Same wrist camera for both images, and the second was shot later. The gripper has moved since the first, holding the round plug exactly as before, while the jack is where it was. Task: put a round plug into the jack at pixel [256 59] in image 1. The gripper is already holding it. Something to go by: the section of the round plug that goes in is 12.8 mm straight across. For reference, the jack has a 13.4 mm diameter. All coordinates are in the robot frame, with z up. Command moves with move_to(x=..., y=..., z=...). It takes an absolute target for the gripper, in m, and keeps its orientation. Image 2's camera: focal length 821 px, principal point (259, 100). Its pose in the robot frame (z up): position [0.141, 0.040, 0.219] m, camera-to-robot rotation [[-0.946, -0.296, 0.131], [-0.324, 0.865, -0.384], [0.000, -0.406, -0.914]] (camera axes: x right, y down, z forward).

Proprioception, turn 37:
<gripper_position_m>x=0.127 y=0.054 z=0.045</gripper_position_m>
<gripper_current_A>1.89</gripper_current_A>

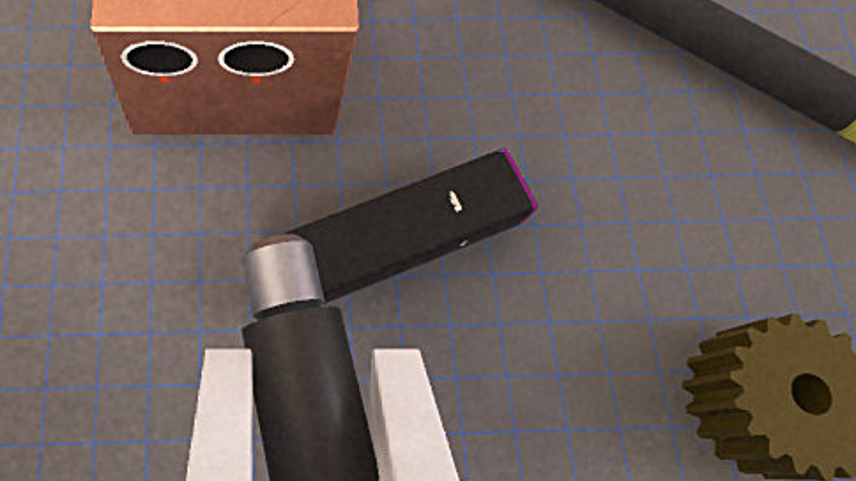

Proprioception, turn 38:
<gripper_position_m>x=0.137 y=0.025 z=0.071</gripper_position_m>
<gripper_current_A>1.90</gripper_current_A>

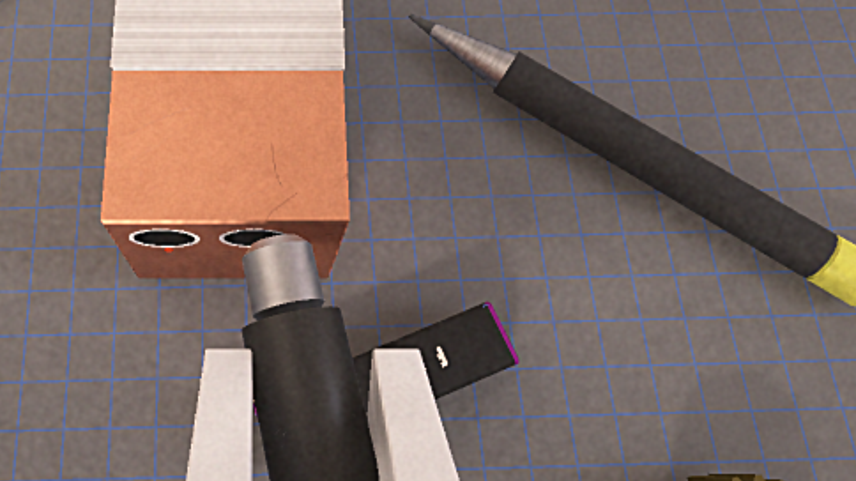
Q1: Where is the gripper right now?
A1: x=0.137 y=0.025 z=0.071

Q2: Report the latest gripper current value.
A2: 1.90 A
